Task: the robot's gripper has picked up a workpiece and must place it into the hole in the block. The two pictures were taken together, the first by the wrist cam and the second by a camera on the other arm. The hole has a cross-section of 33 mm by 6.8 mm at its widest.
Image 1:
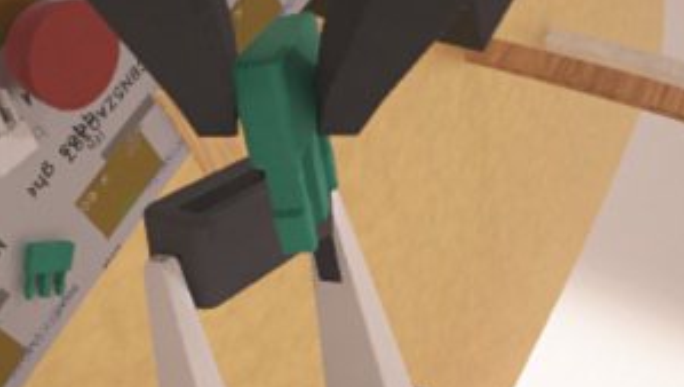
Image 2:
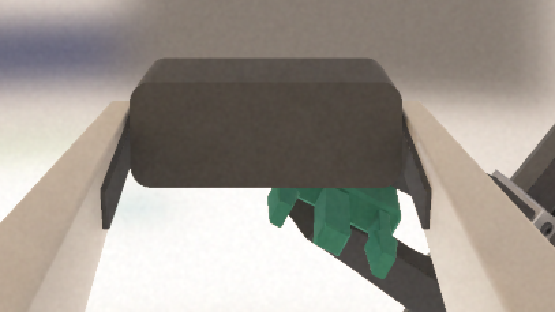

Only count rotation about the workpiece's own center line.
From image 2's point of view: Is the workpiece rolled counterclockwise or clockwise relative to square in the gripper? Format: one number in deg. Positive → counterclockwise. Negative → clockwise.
13

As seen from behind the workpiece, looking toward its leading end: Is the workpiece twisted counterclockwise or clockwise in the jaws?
clockwise
